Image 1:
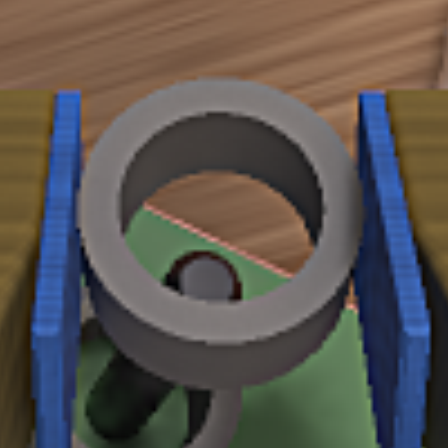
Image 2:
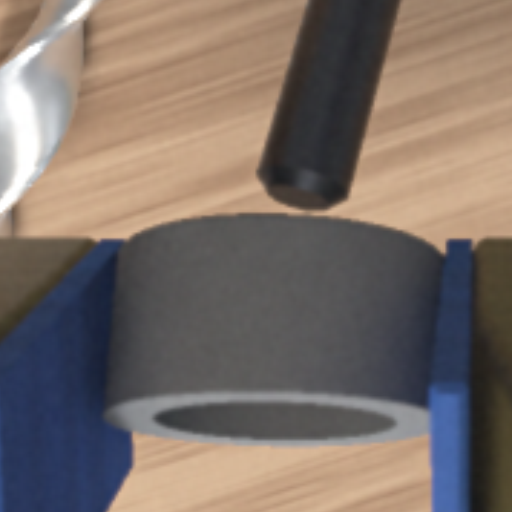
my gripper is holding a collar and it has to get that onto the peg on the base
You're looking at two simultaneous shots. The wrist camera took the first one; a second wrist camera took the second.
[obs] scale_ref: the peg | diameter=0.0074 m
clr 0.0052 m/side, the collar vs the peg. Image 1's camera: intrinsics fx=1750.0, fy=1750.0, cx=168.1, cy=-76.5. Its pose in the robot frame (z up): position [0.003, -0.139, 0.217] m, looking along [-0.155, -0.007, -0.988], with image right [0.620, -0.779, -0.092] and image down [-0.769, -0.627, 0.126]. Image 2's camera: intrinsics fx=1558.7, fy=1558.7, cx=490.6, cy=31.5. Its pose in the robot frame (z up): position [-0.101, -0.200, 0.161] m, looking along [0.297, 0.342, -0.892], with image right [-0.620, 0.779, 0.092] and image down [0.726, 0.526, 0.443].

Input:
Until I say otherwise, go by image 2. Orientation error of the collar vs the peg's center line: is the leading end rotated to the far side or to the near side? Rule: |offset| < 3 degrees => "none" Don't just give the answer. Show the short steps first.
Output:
If it were straight, the collar would be seen about 74° from end-on
It's seen about 75° from end-on
Its rear end leans 75 - 74 = 1° to the far side, so its leading end points to the near side
=> none

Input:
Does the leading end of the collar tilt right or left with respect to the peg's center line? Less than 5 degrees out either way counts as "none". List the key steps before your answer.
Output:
Leading end at (284, 257)
10 mm back along its center line: (277, 389)
If it were straight, that would be at (248, 385)
The difference has a component of 29.0 px right
At about 13.57 px/mm, that's 29.0 / 13.57 = 2.1 mm
Its rear end leans asin(2.1 / 10) = 12° that way, so its leading end points left
=> left
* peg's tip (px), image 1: (206, 283)
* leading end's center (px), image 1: (217, 259)
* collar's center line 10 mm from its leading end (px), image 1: (220, 215)
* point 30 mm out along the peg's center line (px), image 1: (291, 166)
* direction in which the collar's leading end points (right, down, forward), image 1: [0.00, 0.55, 0.84]
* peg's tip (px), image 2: (298, 199)
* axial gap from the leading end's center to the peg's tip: 4.6 mm
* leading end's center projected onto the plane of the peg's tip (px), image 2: (300, 202)
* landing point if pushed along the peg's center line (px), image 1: (206, 275)
